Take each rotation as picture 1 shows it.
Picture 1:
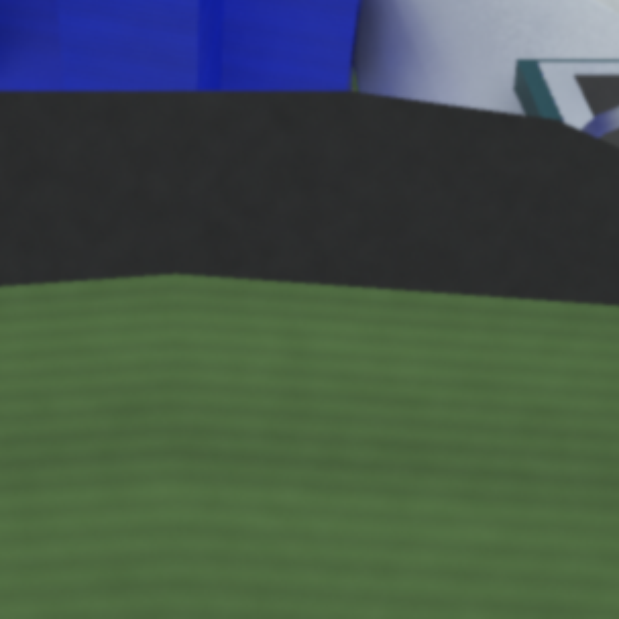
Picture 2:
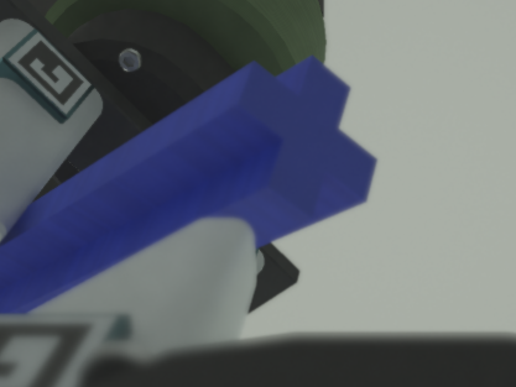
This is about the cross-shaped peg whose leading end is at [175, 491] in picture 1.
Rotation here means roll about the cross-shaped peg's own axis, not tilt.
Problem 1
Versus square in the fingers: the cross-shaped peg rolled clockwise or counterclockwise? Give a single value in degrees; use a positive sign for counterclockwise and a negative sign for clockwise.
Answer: -13
